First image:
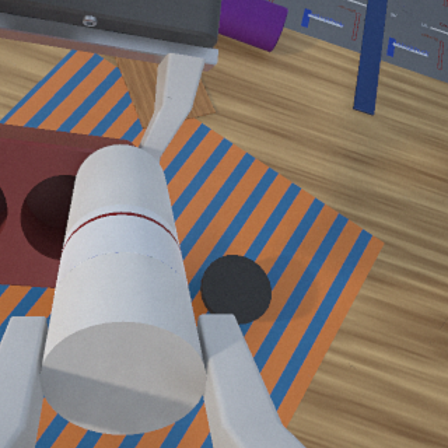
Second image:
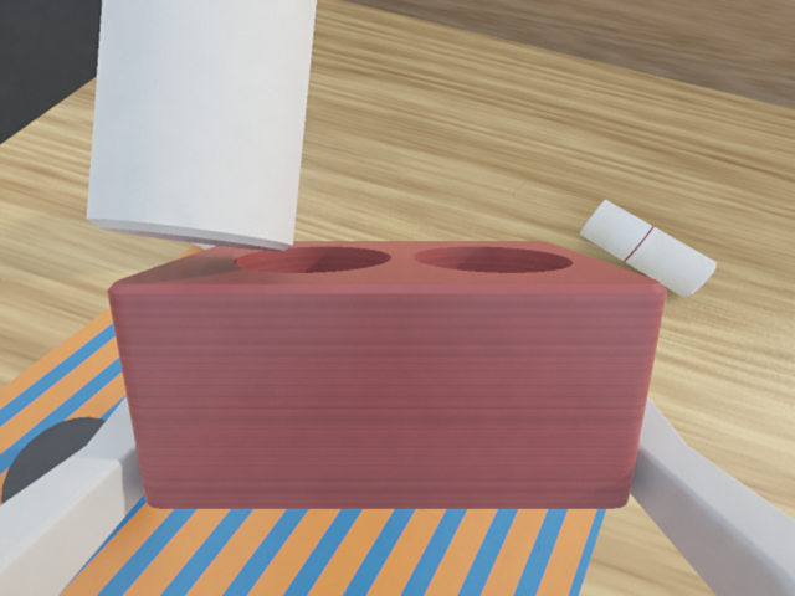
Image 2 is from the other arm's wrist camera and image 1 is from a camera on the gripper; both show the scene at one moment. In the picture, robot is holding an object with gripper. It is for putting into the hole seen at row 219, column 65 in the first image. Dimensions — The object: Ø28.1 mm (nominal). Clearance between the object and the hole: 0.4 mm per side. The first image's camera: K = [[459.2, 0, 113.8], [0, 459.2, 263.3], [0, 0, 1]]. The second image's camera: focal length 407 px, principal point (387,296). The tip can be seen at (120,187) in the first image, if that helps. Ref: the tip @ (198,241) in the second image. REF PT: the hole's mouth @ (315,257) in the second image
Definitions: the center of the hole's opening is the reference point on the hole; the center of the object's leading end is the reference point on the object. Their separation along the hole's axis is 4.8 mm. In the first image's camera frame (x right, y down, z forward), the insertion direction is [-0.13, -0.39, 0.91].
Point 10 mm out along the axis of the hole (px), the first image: (67,229)
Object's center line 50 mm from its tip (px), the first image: (121,285)
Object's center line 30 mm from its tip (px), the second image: (216,42)
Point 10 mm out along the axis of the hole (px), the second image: (312,203)
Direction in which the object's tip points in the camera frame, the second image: [-0.11, 0.99, 0.04]
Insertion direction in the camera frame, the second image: [0.00, 0.97, 0.26]
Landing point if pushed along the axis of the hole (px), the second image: (202,271)
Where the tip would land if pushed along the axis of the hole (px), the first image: (118,183)
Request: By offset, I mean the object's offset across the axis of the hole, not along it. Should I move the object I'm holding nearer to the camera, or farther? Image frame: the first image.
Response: I should move it farther.
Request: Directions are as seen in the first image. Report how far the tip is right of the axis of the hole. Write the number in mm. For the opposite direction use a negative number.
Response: 20
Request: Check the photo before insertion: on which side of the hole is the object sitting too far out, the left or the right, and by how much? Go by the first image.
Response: The right, 20 mm
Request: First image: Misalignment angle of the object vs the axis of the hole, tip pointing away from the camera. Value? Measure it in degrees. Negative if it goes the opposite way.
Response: -9
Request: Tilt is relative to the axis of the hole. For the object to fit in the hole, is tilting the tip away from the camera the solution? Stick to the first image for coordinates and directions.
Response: Yes
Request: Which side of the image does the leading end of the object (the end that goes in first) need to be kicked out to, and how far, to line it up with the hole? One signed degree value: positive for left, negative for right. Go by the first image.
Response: 11°
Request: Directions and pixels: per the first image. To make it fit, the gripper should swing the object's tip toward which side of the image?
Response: Left
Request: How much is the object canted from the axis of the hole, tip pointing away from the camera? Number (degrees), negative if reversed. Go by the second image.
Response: -10
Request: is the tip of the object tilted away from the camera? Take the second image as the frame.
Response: no
